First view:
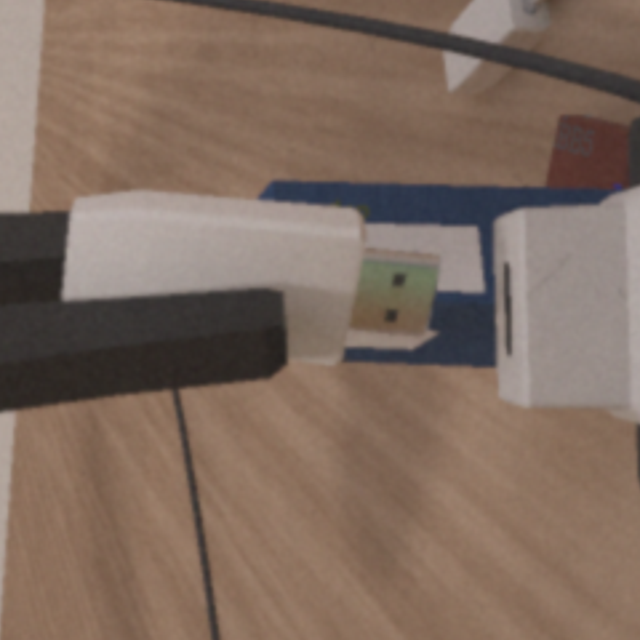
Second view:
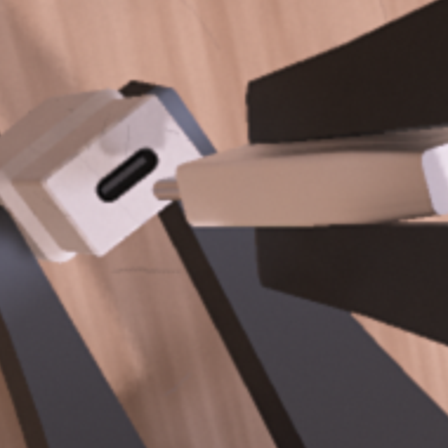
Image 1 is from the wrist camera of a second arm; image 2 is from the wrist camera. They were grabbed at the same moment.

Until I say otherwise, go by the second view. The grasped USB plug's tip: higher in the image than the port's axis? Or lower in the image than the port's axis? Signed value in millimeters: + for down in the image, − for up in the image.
+1.0
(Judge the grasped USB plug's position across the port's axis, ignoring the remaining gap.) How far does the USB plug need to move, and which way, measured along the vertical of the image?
1.0 mm toward the top
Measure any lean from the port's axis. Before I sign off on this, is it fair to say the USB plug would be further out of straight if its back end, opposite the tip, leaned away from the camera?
Yes
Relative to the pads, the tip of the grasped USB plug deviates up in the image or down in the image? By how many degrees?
0 degrees
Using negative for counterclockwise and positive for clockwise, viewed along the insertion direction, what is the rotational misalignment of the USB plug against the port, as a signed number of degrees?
+23°
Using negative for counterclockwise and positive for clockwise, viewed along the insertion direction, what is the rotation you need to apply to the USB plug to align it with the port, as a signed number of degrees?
-23°
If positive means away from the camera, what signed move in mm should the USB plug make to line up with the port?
-2.5 mm
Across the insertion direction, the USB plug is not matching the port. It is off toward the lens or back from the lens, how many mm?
Back from the lens, 2.5 mm.
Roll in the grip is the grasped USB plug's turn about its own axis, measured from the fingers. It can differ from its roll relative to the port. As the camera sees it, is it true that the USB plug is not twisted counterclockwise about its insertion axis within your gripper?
No
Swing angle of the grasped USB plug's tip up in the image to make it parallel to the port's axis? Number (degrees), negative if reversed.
+3
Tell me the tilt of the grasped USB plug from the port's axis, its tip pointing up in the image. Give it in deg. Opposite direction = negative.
-3
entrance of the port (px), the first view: [508, 309]
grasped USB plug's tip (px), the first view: [432, 296]
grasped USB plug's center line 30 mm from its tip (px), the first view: [102, 262]
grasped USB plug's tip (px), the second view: [181, 183]
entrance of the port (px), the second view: [127, 175]
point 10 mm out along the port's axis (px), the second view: [179, 175]
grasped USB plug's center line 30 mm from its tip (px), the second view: [441, 170]
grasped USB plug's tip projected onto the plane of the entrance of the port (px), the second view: [146, 183]
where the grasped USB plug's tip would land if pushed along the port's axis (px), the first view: [512, 294]
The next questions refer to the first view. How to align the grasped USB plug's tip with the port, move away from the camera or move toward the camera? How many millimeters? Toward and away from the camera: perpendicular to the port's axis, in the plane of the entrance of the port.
away, 2.3 mm
